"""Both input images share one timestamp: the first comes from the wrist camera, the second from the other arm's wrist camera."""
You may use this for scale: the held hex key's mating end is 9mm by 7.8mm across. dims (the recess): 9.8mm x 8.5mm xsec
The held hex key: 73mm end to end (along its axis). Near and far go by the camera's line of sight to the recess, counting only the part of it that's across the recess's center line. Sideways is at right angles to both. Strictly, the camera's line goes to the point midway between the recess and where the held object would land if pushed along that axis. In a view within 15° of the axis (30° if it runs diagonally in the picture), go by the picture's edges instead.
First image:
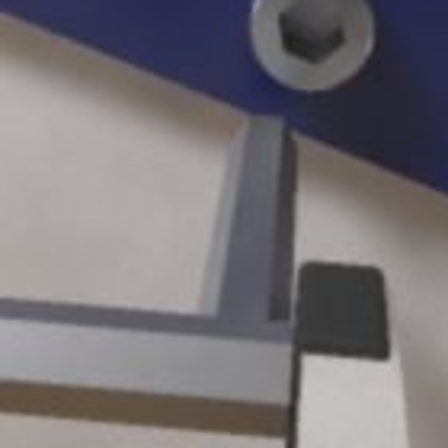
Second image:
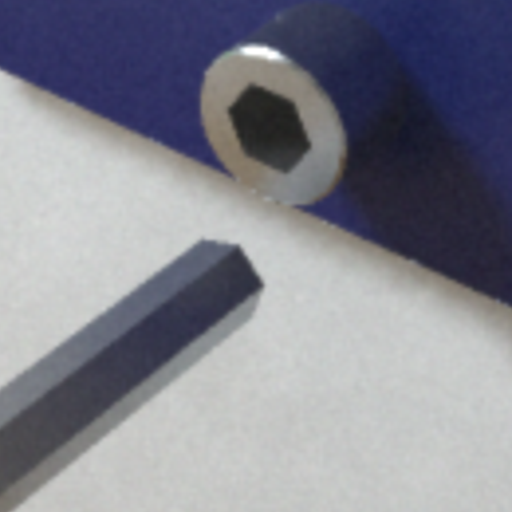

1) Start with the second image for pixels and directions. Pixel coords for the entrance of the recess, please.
x=268, y=128
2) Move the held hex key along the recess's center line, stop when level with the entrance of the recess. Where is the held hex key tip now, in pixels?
x=252, y=257
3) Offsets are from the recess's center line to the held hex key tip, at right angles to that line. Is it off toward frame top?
No
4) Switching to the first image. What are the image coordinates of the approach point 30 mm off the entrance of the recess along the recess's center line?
x=307, y=93
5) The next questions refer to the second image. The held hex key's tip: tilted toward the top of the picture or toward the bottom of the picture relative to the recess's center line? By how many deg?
1° down
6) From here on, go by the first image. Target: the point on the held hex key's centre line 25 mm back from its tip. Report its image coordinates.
x=257, y=206
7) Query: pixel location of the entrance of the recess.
x=311, y=29
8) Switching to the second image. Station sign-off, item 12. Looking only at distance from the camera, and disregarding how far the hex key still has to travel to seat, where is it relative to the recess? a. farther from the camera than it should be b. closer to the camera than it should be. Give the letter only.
a
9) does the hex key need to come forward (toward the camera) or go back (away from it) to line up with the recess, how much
forward, 12.9 mm
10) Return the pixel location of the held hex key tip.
x=230, y=275
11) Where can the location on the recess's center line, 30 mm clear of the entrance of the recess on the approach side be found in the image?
x=77, y=275
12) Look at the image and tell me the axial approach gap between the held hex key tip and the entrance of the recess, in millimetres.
3.9
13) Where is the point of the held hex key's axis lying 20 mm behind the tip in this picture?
x=107, y=370
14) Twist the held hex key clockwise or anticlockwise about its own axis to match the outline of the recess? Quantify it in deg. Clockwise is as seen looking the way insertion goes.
18° clockwise
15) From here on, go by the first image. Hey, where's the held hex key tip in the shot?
x=264, y=144
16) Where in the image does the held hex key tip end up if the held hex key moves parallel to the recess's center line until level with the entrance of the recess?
x=265, y=134
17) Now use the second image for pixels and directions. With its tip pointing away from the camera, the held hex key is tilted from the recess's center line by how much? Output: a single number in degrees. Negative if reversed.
2
